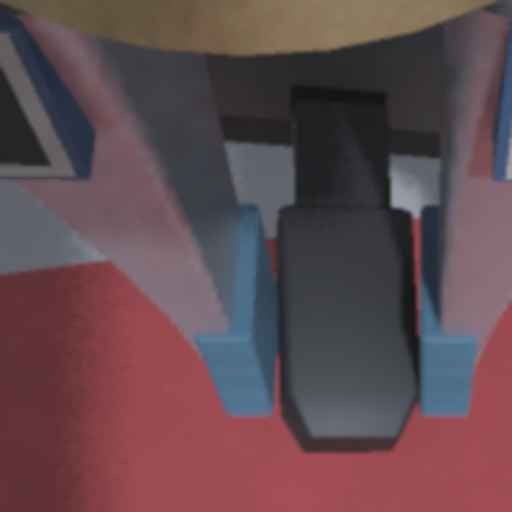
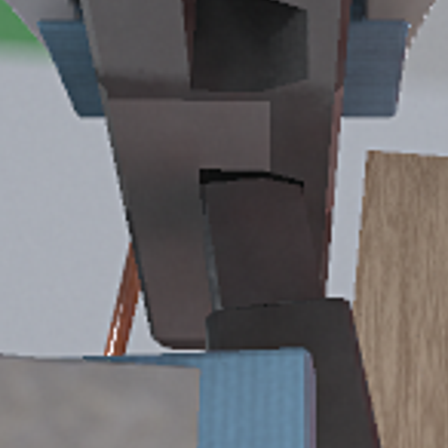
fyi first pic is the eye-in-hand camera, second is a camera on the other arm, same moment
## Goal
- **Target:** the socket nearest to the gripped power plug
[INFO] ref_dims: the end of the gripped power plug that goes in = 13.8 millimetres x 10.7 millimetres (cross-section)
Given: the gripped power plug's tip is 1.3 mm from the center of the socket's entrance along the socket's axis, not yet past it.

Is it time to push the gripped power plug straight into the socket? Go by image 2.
No. Swing the gripped power plug's rear end 9.2° left and 4.4° farther from the camera, pivoting on its tip. Twist it 2.8° counterclockwise, as seen from its rear end. Then guide it straight in.
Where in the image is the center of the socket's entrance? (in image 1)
[337, 114]
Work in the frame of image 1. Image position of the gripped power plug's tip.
[338, 121]
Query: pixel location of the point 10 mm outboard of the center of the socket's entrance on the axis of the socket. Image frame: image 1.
[336, 169]
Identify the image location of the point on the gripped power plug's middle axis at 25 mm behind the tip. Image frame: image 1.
[344, 276]
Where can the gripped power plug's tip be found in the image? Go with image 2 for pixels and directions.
[251, 214]
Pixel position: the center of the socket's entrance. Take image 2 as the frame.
[252, 204]
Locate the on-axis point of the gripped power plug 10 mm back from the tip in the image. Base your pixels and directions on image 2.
[264, 289]
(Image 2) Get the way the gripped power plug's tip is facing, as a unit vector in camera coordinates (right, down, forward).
[-0.17, -0.84, 0.52]
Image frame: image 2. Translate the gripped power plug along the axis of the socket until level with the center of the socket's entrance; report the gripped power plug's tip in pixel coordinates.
[251, 203]
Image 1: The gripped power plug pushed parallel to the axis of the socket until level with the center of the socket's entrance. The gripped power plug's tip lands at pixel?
[338, 114]
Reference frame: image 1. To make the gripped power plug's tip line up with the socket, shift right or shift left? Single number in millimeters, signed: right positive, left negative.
-0.1
